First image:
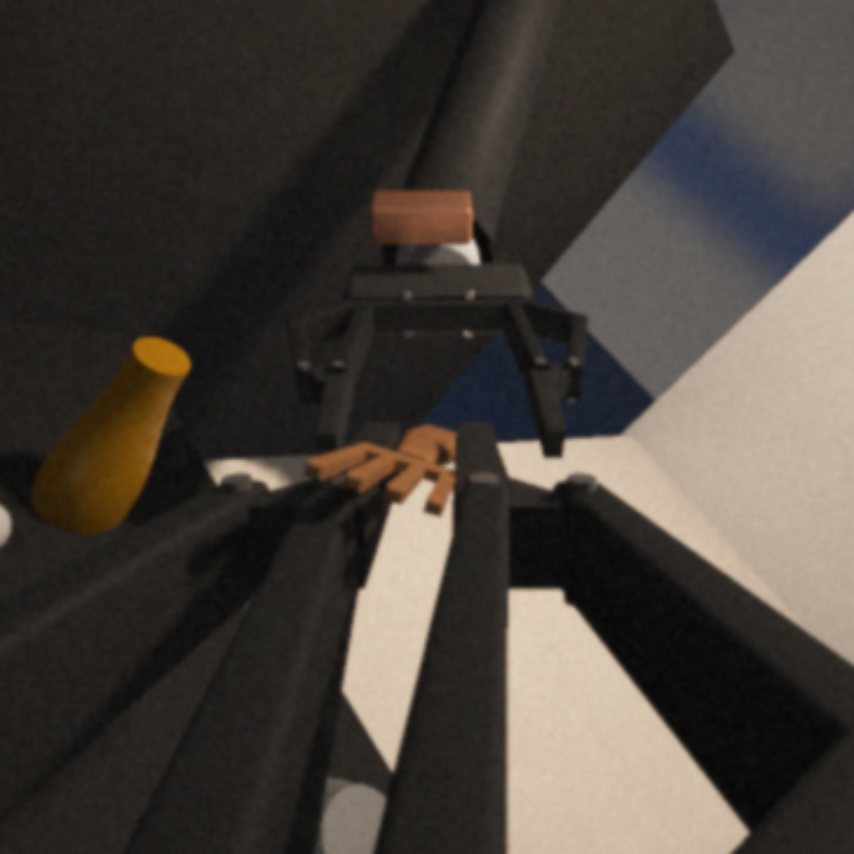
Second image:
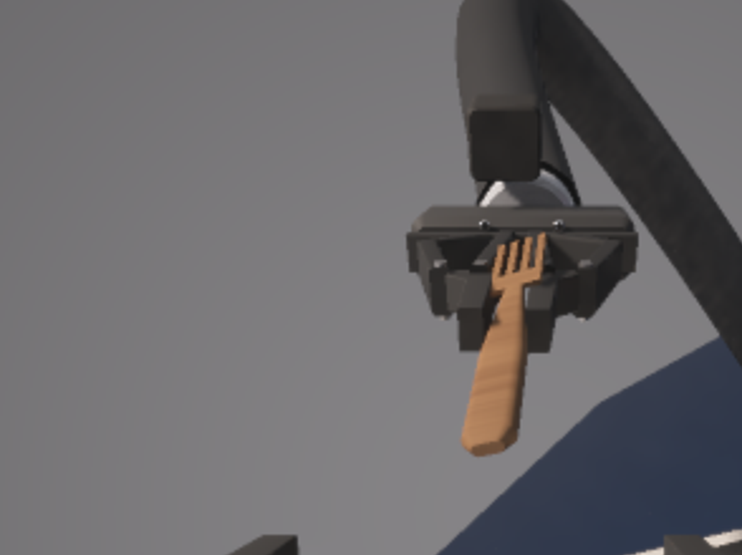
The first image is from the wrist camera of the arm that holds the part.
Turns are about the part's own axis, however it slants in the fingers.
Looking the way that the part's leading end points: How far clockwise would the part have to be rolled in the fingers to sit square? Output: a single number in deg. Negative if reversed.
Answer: -17

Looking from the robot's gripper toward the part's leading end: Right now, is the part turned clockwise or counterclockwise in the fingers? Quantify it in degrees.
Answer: 17° clockwise

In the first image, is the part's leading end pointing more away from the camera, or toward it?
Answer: Away
